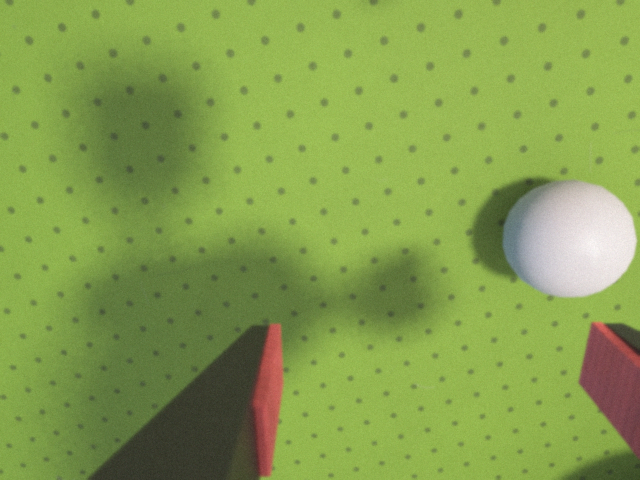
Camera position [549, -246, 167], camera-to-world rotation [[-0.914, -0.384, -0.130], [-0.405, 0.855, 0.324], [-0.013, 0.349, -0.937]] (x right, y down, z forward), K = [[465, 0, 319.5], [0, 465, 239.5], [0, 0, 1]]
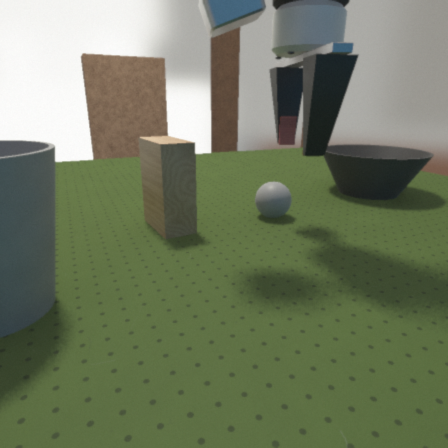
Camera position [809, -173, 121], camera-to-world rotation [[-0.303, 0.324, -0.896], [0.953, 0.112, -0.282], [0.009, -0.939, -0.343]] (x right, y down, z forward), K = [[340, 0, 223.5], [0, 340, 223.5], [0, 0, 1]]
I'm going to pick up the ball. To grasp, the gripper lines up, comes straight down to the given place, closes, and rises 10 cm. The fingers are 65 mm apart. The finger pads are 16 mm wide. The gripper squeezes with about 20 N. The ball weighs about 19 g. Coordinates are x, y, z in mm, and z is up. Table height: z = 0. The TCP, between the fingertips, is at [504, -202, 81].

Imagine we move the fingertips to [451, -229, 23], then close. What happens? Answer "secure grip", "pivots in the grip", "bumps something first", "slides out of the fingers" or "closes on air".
secure grip

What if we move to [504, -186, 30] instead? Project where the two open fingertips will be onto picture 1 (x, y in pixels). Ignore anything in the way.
[277, 302] and [474, 300]

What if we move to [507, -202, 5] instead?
[293, 232] and [469, 230]

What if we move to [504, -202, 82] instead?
[281, 355] and [584, 354]

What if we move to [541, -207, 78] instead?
[130, 265] and [439, 262]

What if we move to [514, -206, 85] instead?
[247, 331] and [568, 329]

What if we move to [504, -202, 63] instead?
[288, 312] and [545, 310]
